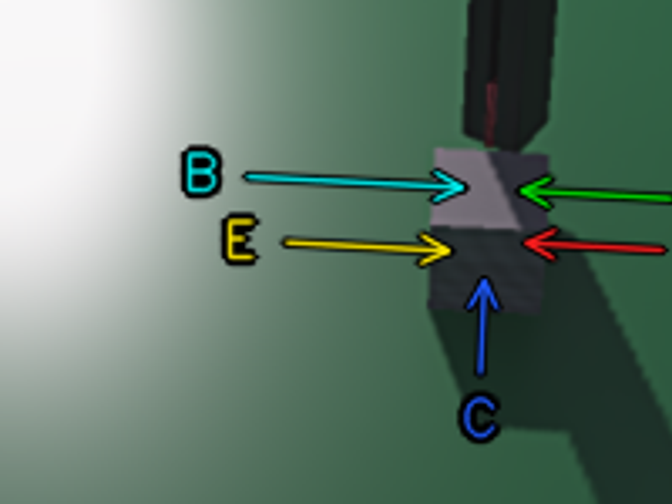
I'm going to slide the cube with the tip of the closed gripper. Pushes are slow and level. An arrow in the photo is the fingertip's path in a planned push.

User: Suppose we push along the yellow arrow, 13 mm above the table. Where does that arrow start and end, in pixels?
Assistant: From (286, 242) to (448, 250)

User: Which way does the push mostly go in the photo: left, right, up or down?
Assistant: right

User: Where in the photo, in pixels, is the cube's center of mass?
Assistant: (488, 231)

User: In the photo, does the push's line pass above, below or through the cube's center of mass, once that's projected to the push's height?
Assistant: Below it

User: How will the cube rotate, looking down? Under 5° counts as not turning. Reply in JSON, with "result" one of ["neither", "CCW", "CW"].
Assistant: {"result": "CCW"}
